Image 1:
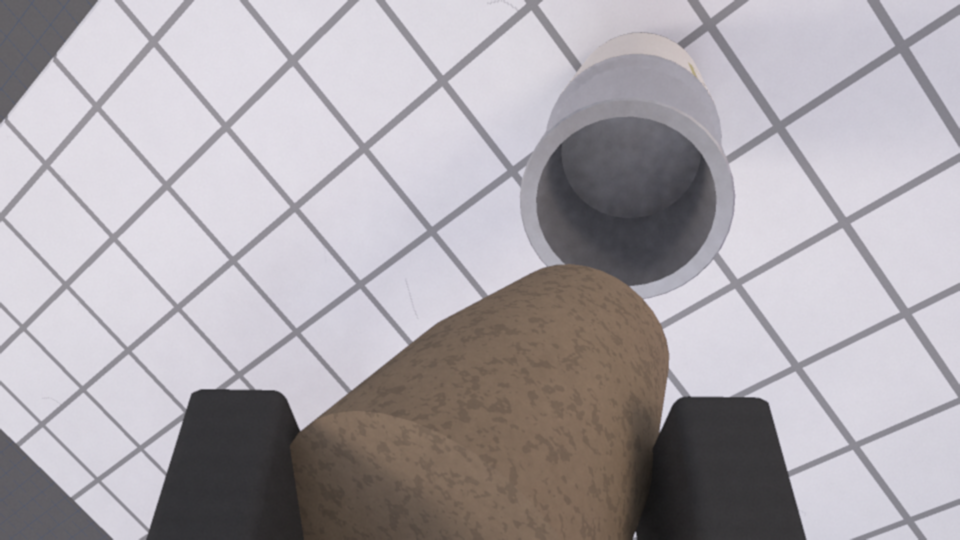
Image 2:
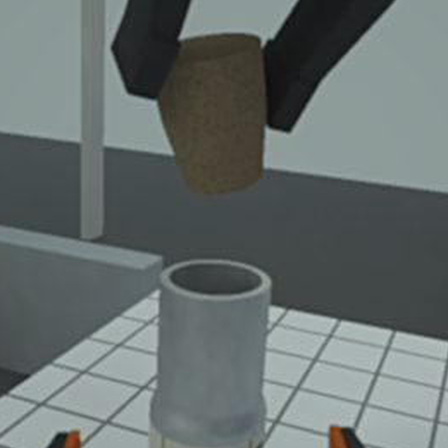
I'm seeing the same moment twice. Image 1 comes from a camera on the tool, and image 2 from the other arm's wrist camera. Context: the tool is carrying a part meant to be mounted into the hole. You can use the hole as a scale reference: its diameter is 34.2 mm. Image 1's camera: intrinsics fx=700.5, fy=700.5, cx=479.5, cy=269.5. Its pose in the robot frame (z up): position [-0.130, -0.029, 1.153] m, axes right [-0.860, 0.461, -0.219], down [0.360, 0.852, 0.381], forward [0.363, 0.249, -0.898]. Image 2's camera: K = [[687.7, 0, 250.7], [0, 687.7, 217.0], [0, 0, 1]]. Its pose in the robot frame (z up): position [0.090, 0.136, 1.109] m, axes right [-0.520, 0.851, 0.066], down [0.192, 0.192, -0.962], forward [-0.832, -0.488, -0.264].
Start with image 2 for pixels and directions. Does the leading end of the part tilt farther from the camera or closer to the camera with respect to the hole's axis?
farther
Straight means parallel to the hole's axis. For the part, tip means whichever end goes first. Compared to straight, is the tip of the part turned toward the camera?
No
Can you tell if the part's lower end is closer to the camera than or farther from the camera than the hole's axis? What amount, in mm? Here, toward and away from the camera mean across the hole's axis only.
closer, 10 mm
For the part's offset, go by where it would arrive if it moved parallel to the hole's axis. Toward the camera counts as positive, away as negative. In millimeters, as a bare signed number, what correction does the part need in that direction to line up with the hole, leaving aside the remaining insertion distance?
-10
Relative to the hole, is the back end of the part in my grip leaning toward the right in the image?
No
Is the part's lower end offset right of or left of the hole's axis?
right
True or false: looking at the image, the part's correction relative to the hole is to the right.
False
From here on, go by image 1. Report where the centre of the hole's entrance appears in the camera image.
(623,205)
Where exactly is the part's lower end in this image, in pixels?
(581,344)
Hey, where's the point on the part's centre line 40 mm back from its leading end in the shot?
(443,535)
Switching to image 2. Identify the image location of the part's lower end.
(224,177)
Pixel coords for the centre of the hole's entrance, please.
(215,278)
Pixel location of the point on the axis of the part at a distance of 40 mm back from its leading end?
(205,59)
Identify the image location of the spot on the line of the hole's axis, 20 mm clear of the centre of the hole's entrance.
(218,225)
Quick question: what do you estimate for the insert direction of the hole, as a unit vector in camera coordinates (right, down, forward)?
[-0.07, 0.96, 0.26]
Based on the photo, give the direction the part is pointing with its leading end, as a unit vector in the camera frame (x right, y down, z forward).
[0.13, 0.88, 0.45]
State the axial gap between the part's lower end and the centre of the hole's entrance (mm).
40 mm
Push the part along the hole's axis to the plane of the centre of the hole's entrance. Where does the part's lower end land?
(217,288)
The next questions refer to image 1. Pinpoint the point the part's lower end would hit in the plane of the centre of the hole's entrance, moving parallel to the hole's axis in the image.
(599,249)
